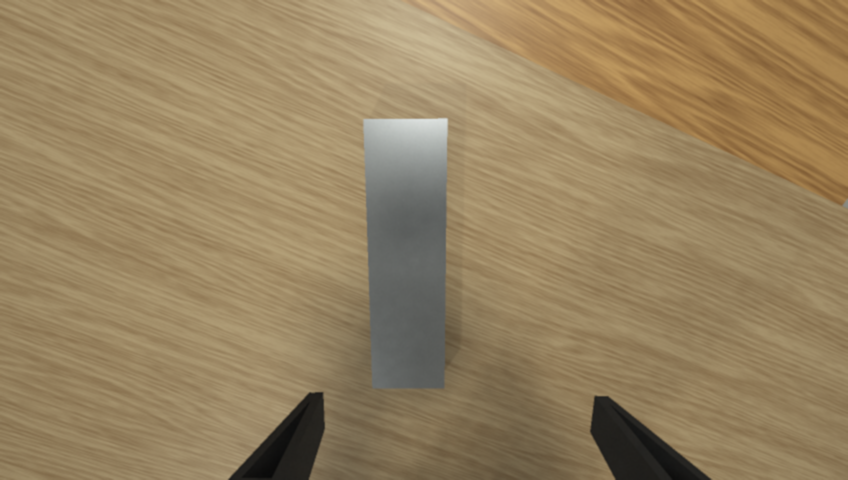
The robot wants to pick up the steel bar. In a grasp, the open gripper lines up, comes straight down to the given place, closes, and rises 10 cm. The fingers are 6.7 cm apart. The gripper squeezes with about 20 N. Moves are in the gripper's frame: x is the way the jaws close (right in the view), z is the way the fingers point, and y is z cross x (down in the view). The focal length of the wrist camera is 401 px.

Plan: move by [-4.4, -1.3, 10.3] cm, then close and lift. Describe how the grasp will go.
A finger hits the steel bar on the way in.

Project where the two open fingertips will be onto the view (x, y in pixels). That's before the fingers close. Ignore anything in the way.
[284, 252] and [420, 254]
